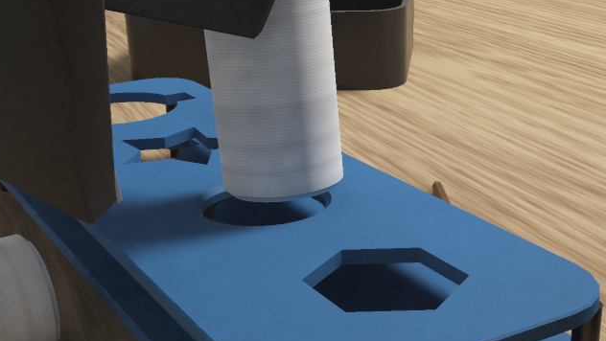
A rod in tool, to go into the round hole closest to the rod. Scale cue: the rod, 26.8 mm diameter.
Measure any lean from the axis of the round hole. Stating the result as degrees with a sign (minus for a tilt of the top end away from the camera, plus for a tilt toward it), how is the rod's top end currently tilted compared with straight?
-4.4°
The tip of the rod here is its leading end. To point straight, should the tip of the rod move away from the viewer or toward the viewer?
away
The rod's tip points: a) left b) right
b
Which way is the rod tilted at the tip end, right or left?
Right
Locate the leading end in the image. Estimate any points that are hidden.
x=284, y=186
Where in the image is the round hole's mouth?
x=263, y=200
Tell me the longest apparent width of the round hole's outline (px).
125
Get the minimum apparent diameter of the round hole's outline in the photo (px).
44
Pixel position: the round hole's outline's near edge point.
x=263, y=223
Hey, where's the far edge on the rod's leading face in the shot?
x=283, y=173
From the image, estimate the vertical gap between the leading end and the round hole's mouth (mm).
3.0
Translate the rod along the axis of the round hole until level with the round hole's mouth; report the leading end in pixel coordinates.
x=284, y=199
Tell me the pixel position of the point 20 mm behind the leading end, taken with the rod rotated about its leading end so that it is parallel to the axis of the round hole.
x=279, y=99
